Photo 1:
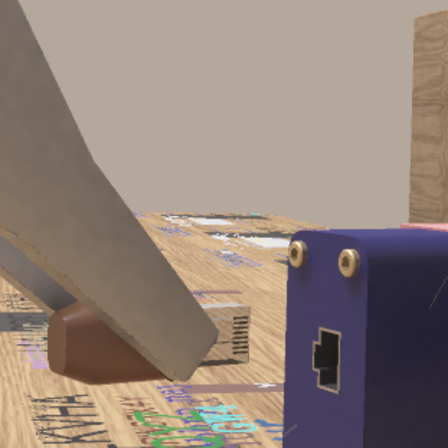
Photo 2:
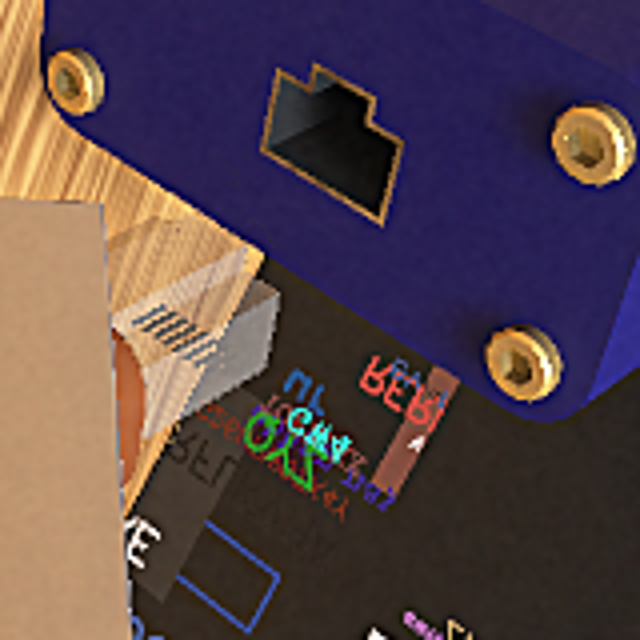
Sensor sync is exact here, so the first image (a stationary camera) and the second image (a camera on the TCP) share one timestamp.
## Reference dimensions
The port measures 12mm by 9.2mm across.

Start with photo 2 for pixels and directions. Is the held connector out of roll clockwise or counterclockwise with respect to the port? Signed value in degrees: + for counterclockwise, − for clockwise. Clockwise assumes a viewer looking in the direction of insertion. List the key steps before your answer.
Across its tip, its midline runs from (153, 251) to (275, 329)
Matched to the port, that would run from (153, 250) to (274, 331)
So it's rolled about 1° counterclockwise
=> 1
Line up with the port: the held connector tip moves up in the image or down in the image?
Up
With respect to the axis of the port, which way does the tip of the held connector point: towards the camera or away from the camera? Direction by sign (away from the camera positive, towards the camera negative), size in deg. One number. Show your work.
If it were straight, the held connector would be seen about 49° from end-on
It's seen about 49° from end-on
Its back end leans 49 - 49 = 0°
=> 0
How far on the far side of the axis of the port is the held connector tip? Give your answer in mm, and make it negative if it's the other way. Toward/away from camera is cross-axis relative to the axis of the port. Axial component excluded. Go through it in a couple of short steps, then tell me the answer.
Photo 2: tip at (212, 289), port at (330, 146)
Photo 1: tip at (241, 332), port at (329, 360)
Let g be the gap along the axis, d the offset away from photo 2's camera, and s the offset downward in photo 2
s ≈ 5.5 mm
In photo 2 it looks 11.8 mm out along the axis: 0.69 g + 0.72 d - 0.02 s = 11.8
In photo 1 it looks 17.3 mm out along the axis: 0.83 g - 0.34 d - 0.44 s = 17.3
Solving: g = 21.9 mm, d = -4.5 mm
=> -4.5
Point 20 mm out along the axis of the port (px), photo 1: (248, 366)
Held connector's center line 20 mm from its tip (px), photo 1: (154, 337)
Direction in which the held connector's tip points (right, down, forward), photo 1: [0.86, 0.03, 0.51]
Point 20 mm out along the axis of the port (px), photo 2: (159, 230)
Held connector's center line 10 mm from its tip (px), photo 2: (114, 342)
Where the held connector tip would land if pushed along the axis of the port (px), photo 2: (399, 189)
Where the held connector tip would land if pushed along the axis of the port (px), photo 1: (330, 327)
